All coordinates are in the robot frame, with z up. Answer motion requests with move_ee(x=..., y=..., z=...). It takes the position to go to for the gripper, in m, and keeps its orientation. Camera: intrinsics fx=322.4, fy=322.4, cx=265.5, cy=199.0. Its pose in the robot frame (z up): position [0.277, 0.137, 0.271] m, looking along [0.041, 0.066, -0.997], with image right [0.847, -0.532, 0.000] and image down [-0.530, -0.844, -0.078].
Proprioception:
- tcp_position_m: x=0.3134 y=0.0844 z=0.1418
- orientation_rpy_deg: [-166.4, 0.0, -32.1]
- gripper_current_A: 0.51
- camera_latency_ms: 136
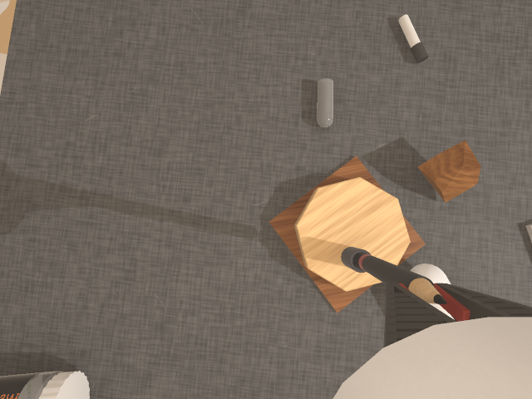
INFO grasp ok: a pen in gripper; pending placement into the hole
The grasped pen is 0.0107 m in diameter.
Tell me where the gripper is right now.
x=0.3134 y=0.0844 z=0.1418

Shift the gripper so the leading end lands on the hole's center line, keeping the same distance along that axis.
move_ee(x=0.3127, y=0.0845, z=0.1418)
